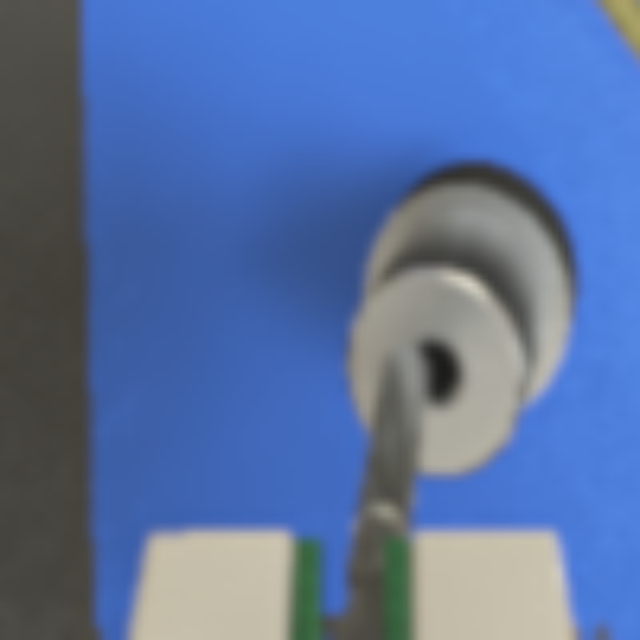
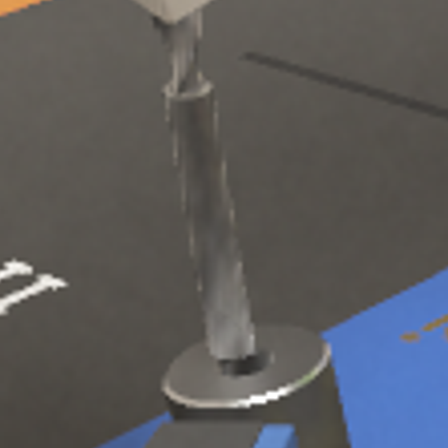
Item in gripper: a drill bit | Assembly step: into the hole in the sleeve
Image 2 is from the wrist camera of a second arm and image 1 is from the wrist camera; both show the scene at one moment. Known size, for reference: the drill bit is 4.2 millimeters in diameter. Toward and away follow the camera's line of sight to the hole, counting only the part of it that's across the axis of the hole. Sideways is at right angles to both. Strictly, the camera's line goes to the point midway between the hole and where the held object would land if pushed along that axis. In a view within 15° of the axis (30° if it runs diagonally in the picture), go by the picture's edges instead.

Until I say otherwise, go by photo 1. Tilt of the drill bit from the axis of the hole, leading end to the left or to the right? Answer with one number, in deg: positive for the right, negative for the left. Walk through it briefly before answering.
Leading end at (405, 371)
30 mm back along its center line: (379, 548)
If it were straight, that would be at (322, 540)
The difference has a component of 56.3 px to the right
At about 15.02 px/mm, that's 56.3 / 15.02 = 3.7 mm
Its rear end leans asin(3.7 / 30) = 7° that way, so its leading end points to the left
Answer: -7
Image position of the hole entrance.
(433, 373)
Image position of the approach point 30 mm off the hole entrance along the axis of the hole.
(357, 544)
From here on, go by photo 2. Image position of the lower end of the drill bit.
(232, 350)
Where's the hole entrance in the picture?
(246, 362)
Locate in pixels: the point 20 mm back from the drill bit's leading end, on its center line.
(202, 172)
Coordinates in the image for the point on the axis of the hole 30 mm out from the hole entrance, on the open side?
(176, 72)
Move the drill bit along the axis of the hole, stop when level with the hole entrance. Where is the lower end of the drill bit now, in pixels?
(233, 354)
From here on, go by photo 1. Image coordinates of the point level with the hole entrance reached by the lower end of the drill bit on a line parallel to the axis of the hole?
(405, 369)
